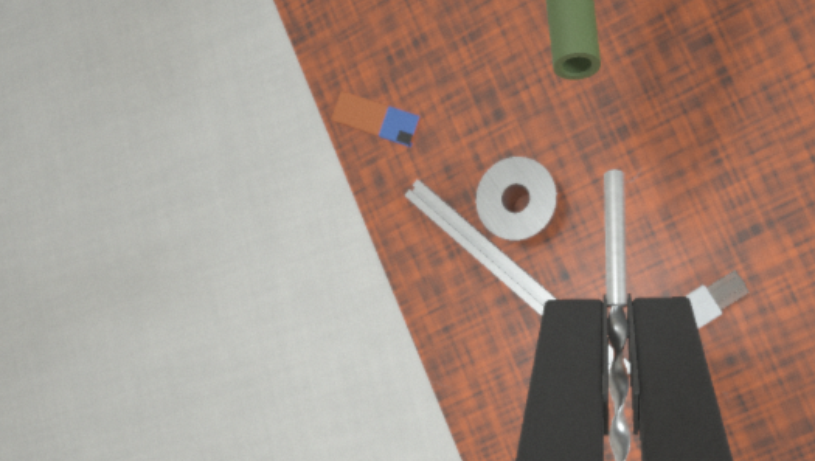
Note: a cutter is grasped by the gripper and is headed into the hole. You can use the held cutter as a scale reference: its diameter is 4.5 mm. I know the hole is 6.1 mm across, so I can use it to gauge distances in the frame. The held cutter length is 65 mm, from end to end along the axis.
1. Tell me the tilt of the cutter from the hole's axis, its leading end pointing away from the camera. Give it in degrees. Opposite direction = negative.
3
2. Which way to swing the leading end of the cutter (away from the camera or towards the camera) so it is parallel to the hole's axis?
Towards
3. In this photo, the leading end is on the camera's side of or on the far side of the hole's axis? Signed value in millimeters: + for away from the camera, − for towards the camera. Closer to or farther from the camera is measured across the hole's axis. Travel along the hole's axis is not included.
5.6
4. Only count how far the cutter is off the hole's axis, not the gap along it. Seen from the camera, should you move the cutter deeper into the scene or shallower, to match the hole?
Shallower
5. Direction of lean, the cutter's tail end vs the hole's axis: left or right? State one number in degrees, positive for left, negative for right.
5
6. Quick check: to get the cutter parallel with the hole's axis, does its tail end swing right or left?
Right
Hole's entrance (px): (577, 66)
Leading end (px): (614, 172)
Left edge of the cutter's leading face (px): (606, 172)
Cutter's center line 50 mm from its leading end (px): (619, 408)
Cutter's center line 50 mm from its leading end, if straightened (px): (640, 406)
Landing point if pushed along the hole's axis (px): (603, 78)
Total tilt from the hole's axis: 6 degrees
